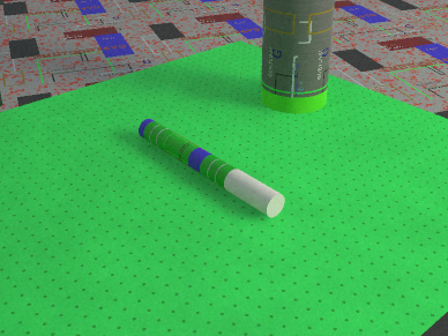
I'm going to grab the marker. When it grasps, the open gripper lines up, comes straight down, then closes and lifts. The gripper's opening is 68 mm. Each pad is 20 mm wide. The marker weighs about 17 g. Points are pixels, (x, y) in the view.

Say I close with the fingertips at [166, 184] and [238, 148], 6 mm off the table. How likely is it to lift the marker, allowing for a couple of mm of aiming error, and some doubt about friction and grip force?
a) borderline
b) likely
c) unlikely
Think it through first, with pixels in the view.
Way in: clear.
The fingers overlap it by 10 mm from their tips.
Width at the pads: 16 mm
Once gripped, the pads press on it head-on.
Weight: about 17 g
Center of mass: [204, 162], 0 mm horizontally from the middle of where it's gripped
The pads can hold that.
Answer: b
